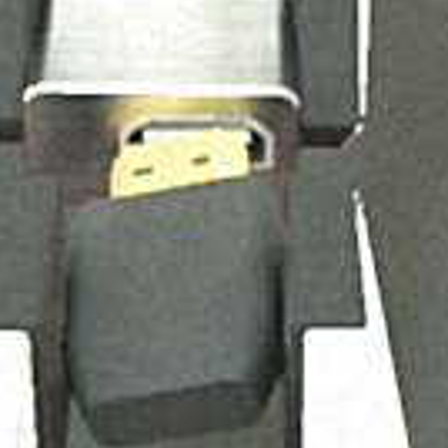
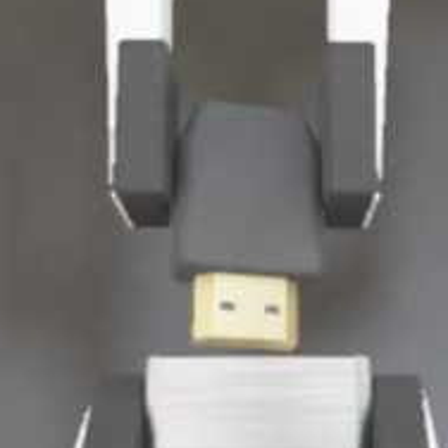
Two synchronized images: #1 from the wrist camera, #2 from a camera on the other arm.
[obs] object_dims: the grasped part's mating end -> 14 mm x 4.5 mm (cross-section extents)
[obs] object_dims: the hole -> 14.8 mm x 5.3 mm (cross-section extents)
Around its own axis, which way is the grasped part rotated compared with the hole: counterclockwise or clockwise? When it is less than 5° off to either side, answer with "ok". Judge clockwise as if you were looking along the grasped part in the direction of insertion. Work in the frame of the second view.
counterclockwise
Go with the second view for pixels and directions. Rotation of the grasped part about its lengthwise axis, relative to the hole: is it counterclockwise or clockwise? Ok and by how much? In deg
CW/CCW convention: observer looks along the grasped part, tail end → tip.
counterclockwise, 16°
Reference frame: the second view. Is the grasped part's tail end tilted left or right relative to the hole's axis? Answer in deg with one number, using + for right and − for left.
0
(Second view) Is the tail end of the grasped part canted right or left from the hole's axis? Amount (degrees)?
0°
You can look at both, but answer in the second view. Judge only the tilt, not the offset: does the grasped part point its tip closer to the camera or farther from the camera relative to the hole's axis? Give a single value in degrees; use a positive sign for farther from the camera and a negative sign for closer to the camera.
-10
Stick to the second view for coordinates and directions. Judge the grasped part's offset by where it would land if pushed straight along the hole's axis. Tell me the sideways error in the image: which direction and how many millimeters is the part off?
Right, 1.9 mm
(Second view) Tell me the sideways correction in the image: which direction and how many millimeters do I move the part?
Left, 1.9 mm
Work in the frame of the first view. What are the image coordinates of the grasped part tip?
(178, 151)
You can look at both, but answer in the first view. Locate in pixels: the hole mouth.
(196, 141)
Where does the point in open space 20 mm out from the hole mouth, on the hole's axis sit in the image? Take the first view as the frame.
(193, 260)
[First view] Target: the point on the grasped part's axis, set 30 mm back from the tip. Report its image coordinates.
(172, 383)
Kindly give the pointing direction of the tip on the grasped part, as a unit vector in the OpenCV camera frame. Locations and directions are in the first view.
[0.00, -0.60, 0.80]
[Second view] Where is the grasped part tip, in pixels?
(245, 343)
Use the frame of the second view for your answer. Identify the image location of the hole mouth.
(231, 359)
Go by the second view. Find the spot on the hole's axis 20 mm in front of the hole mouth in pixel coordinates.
(233, 211)
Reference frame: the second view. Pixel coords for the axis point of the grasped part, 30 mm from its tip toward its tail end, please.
(247, 138)
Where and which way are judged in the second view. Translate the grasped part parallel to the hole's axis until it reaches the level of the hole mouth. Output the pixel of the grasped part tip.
(245, 359)
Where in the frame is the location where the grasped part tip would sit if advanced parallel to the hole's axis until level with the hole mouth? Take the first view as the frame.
(178, 140)
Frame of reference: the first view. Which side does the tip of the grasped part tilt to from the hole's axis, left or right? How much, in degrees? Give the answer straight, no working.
left, 1°
